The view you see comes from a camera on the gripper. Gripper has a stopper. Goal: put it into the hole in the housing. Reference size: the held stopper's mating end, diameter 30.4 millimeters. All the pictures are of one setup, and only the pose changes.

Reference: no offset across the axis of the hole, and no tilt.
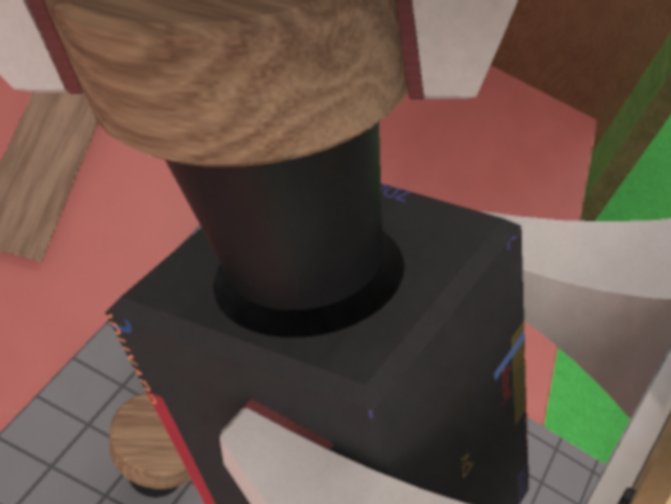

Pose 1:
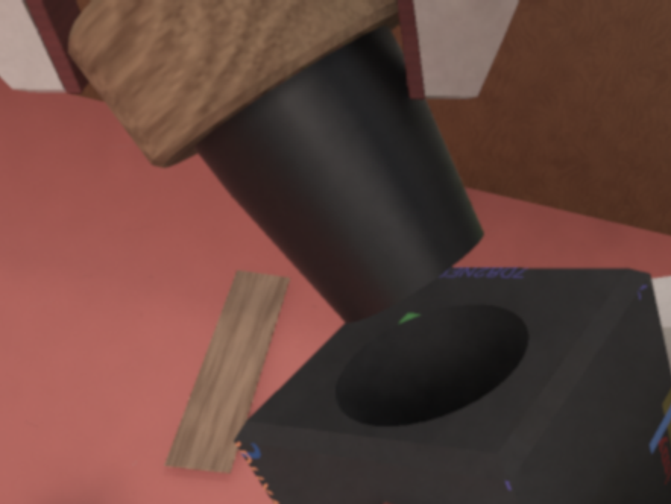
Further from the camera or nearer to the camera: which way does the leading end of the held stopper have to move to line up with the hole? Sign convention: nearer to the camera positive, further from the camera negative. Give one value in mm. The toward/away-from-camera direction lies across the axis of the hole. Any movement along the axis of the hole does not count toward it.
5.4
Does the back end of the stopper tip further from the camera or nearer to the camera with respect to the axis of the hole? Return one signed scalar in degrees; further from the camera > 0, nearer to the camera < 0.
15
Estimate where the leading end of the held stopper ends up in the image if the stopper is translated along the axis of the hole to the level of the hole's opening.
[439, 339]
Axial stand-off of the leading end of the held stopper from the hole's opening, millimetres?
11.4 mm

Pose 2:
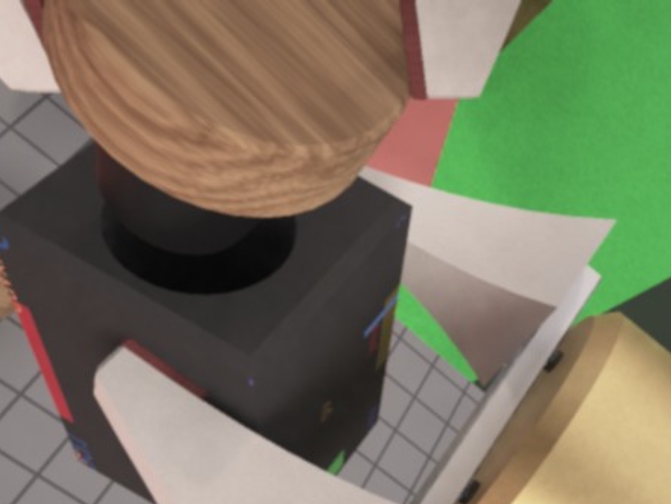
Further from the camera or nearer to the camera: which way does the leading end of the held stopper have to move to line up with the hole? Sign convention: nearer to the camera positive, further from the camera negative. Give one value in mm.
1.8
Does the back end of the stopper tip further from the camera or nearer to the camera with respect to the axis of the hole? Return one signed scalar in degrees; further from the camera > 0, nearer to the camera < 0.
-16
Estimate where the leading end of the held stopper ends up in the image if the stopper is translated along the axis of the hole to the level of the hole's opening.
[184, 215]
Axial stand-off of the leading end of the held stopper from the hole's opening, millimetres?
7.1 mm

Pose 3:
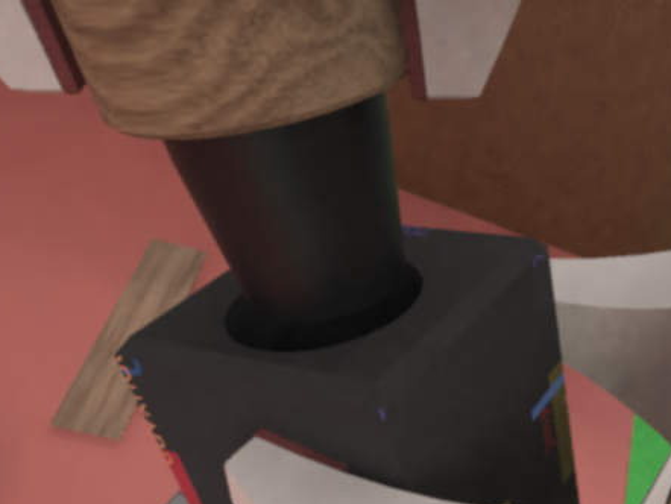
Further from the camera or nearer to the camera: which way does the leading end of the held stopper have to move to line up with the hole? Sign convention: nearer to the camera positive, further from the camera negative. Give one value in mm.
2.3
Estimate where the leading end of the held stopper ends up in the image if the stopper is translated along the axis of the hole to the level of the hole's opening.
[331, 290]
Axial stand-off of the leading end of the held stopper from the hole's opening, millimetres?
1.3 mm
